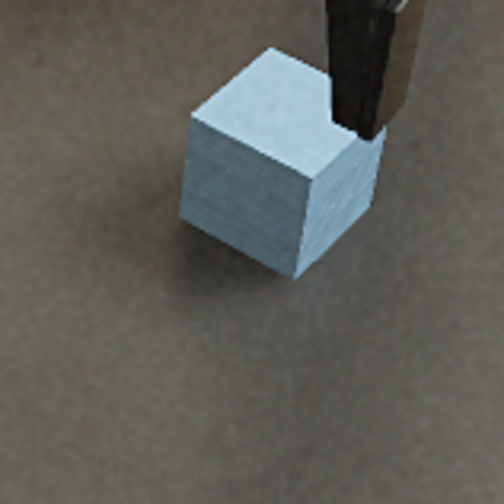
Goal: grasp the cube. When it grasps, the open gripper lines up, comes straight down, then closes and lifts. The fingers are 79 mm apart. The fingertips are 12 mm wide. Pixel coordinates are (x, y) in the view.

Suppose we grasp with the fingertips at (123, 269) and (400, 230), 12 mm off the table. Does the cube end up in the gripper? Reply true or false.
false
